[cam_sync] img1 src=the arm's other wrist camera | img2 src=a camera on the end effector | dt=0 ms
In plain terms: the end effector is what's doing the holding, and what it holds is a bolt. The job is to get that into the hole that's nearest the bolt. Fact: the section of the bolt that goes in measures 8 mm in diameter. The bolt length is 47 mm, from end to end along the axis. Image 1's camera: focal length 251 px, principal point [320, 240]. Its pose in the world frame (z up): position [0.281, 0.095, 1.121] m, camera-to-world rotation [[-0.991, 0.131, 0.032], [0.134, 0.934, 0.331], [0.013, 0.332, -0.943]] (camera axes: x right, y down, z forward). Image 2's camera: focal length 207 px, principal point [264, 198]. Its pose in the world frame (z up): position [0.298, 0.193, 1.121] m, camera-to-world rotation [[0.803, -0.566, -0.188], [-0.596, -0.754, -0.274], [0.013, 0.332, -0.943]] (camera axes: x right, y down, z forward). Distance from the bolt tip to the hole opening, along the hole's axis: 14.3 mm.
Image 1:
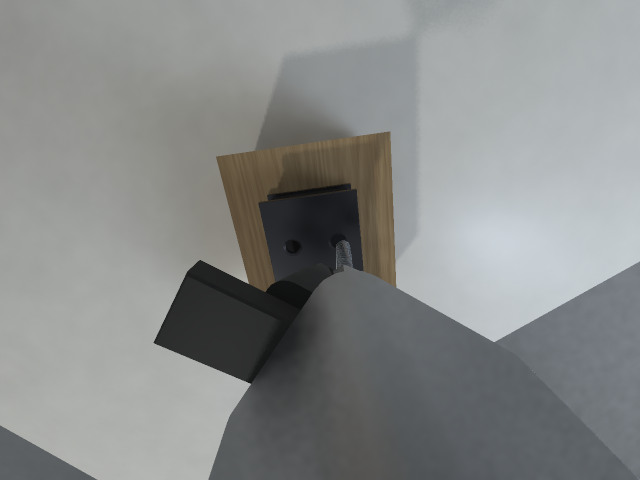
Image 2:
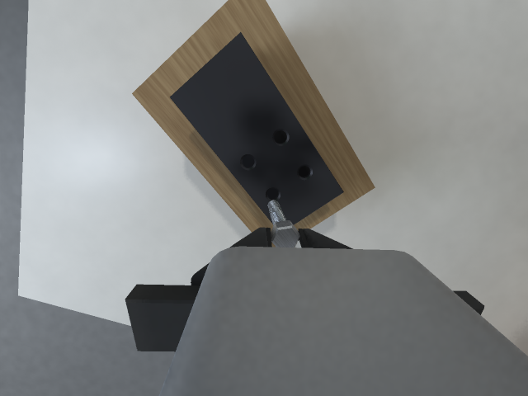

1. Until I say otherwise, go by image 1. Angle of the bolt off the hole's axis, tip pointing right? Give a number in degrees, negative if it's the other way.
4
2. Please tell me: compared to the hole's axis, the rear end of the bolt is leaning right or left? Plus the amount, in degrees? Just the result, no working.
left, 4°
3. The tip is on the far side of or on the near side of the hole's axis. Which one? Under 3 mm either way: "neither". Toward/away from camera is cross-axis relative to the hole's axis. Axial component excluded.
neither
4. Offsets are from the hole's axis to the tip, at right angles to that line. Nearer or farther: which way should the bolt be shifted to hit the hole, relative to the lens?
Farther
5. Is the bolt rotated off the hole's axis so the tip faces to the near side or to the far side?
far side
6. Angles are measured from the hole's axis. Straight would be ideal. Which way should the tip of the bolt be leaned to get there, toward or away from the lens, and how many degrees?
Toward the lens, 2°
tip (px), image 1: [343, 246]
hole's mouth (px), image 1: [337, 241]
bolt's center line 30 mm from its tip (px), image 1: [344, 269]
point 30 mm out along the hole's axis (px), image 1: [342, 262]
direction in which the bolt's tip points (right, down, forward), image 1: [0.06, -0.32, 0.95]
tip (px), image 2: [273, 205]
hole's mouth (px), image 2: [273, 194]
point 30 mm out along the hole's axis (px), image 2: [275, 210]
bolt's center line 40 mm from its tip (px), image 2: [283, 232]
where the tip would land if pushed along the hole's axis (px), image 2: [272, 198]
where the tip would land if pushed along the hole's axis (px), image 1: [340, 238]
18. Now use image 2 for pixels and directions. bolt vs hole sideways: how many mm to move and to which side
1.0 mm, right
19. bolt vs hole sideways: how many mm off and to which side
1.0 mm, left
